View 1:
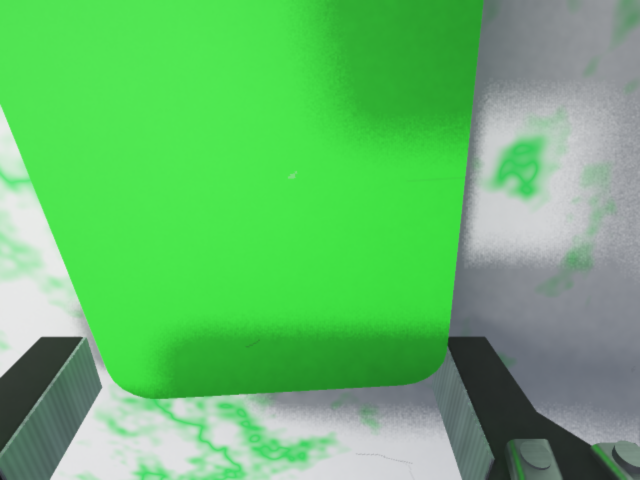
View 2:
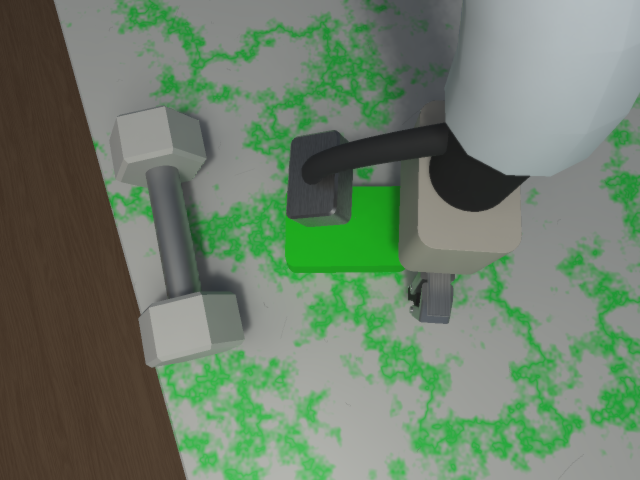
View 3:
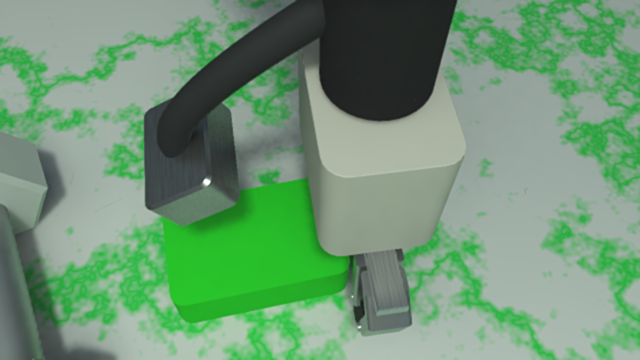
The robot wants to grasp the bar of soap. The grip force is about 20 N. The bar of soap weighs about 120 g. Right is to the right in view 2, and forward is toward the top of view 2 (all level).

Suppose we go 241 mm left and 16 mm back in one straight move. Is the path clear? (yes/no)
no
